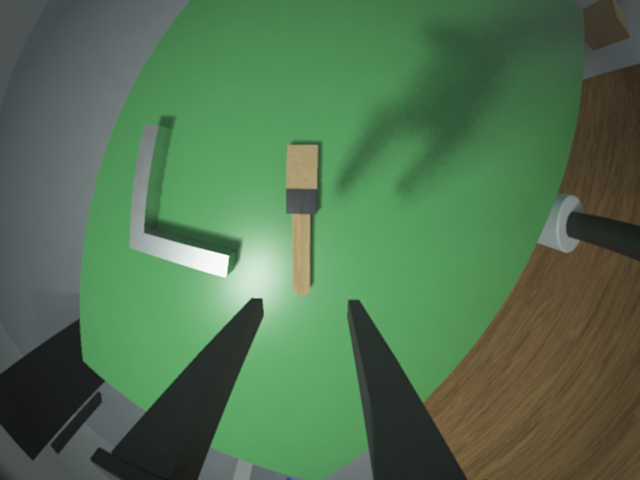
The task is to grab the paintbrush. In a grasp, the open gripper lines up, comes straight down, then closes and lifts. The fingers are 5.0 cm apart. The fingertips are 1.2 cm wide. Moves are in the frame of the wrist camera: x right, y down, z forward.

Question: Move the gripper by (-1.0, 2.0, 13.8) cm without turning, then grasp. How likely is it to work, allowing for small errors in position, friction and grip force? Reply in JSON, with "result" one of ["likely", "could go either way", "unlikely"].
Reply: {"result": "could go either way"}
